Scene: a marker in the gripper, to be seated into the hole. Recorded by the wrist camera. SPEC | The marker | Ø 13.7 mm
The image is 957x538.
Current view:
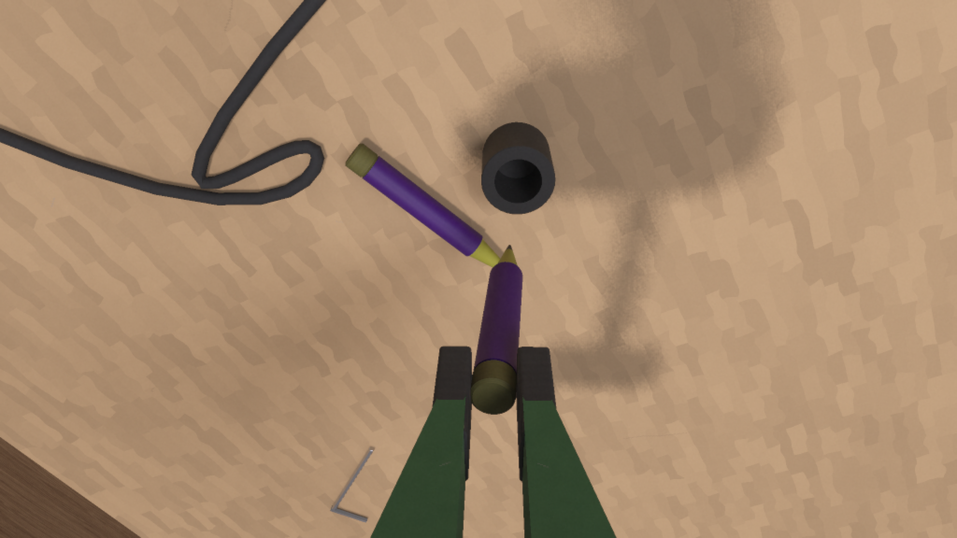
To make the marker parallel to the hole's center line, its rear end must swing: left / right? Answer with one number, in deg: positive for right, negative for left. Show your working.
Leading end at (509, 246)
50 mm back along its center line: (503, 301)
If it were straight, that would be at (512, 312)
The difference has a component of 8.2 px left
At about 2.64 px/mm, that's 8.2 / 2.64 = 3.1 mm
Its rear end leans asin(3.1 / 50) = 4° that way, so its leading end points right
=> +4
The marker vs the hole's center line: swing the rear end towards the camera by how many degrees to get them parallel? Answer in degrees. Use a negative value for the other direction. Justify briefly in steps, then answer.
If it were straight, the marker would be seen about 30° from end-on
It's seen about 25° from end-on
Its rear end leans 30 - 25 = 5° towards the camera, so its leading end points away from the camera
=> -5
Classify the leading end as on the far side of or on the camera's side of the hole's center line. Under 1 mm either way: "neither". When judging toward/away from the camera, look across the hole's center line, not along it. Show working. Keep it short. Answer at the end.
Leading end at (509, 246), hole at (518, 181)
Gap along the axis ≈ 7.7 mm
Pushed straight in, it lands at (509, 237)
Its miss has a component of 55.3 px away from the camera
Scale that way ≈ 1.98 px/mm
Offset = 55.3 / 1.98 = 27.9 mm
=> Far side
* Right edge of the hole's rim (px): (542, 180)
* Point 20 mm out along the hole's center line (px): (519, 201)
